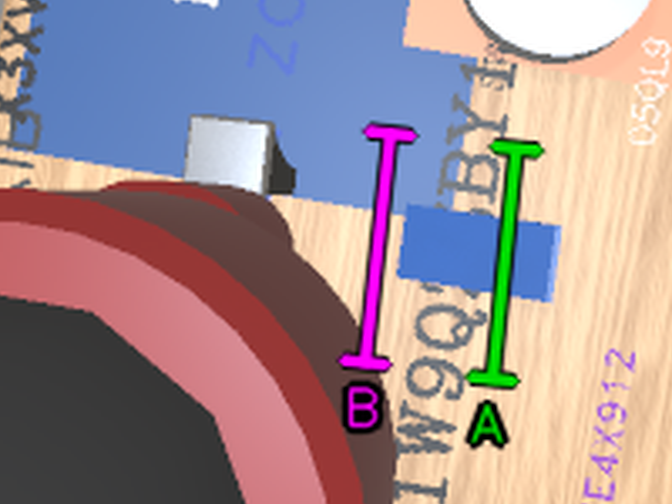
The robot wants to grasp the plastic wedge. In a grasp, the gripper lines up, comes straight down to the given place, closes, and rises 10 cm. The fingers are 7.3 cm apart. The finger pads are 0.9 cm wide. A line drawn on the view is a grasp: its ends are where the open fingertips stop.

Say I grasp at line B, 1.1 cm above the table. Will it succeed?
No.
